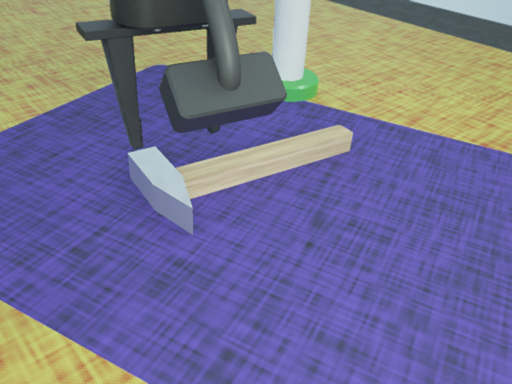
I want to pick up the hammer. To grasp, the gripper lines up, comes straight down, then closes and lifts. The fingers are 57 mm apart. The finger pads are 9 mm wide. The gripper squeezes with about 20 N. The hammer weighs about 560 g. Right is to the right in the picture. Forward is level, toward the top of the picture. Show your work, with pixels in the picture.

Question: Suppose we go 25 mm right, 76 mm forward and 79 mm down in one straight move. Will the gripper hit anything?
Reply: Path of the gripper's tip: [176, 138] to [213, 173]
Height above the table: 72 mm to -7 mm
After 64 mm, a finger hits the hammer at [172, 169].
Answer: Yes.
